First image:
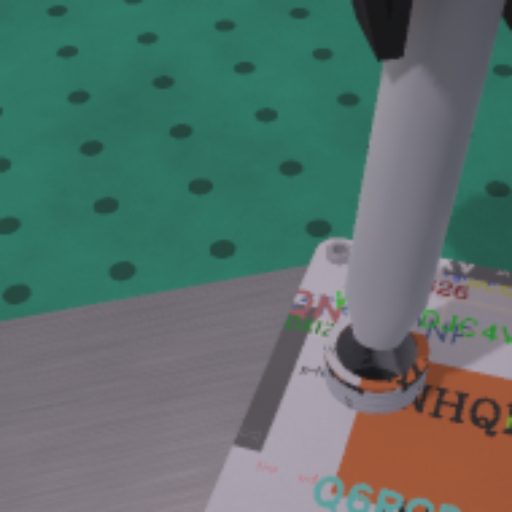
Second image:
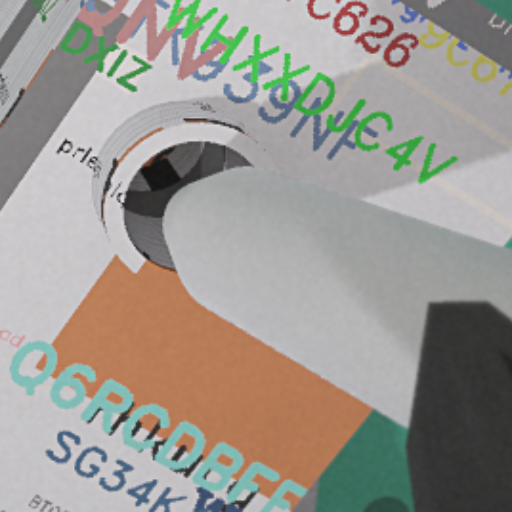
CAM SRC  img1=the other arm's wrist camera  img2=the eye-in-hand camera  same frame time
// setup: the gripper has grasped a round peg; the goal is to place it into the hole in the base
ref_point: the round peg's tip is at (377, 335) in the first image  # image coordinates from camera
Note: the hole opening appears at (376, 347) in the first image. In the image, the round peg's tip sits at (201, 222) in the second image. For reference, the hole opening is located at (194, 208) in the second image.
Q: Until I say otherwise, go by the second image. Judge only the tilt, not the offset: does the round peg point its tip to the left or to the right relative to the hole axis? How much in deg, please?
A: left, 11°
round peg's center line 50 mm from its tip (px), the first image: (435, 63)
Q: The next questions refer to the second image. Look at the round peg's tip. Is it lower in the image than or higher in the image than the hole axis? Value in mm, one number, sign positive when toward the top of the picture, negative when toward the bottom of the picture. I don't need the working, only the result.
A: -0.1
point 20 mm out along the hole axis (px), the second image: (247, 290)
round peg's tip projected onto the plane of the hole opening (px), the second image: (193, 208)
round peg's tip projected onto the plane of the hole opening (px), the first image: (376, 348)
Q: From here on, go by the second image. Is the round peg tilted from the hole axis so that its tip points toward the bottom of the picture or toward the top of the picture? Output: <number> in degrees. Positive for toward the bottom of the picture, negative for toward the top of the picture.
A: 11
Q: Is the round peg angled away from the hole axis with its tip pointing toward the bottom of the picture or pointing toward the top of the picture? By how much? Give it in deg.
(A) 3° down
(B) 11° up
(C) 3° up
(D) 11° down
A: D
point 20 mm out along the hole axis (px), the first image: (382, 272)
